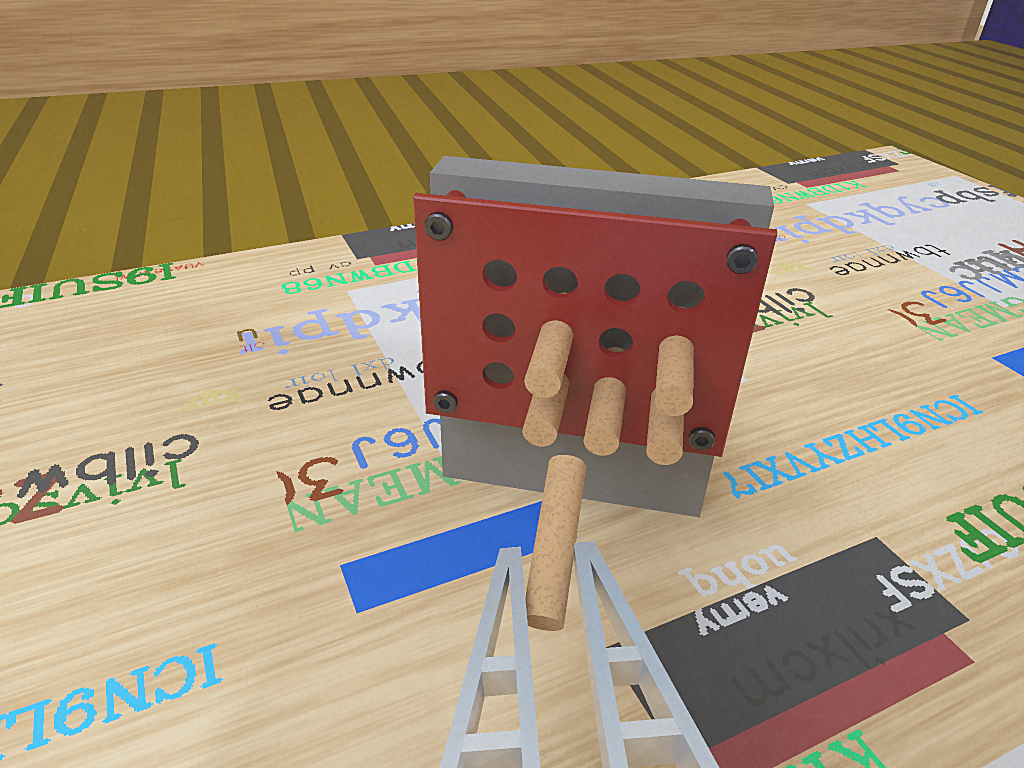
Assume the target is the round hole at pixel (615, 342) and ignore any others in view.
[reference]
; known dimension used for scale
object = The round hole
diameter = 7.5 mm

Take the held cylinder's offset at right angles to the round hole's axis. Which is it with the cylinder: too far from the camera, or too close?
Too far from the camera, 10 mm.

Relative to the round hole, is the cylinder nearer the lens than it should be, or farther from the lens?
Farther

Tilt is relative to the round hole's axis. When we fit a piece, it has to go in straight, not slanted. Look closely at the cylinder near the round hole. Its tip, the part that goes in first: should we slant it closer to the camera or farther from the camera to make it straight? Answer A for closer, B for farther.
B

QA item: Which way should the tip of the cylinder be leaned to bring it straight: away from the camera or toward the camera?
The tip should be leaned 18° away from the camera.

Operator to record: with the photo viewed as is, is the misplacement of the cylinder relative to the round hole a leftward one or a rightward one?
Leftward

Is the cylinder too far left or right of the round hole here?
left

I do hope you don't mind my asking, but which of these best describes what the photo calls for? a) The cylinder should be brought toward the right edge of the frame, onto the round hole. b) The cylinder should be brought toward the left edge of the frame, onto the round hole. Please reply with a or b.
a
